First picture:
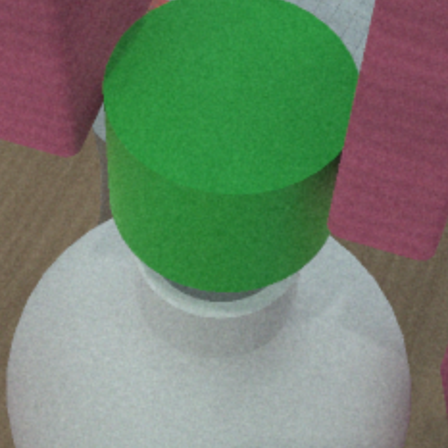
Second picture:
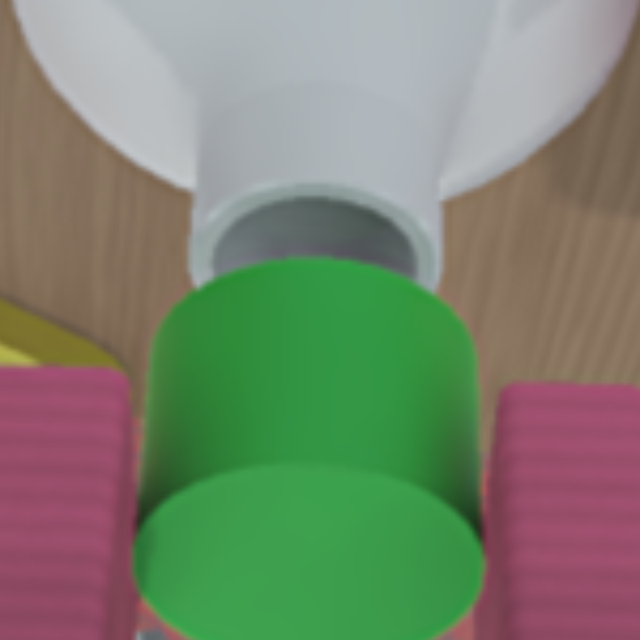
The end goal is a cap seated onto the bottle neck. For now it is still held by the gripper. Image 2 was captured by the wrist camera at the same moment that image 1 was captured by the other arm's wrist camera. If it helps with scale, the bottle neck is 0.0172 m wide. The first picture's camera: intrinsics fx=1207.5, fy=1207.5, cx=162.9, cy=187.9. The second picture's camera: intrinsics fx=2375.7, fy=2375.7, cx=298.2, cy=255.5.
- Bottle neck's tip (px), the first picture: x=218, y=240
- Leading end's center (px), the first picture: x=223, y=193
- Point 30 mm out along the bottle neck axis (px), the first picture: x=233, y=45
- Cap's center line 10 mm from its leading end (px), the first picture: x=228, y=131
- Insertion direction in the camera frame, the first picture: [0.00, 0.55, 0.83]
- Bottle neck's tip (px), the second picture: x=315, y=268
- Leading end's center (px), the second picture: x=313, y=365
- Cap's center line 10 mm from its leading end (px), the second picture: x=310, y=487
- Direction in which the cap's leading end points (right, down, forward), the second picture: [0.03, -0.74, 0.68]
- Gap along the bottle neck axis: 8.6 mm
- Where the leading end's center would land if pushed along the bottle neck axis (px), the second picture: x=316, y=268
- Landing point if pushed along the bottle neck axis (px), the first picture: x=219, y=240

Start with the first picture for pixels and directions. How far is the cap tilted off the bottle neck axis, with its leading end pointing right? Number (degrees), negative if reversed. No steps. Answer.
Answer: 0
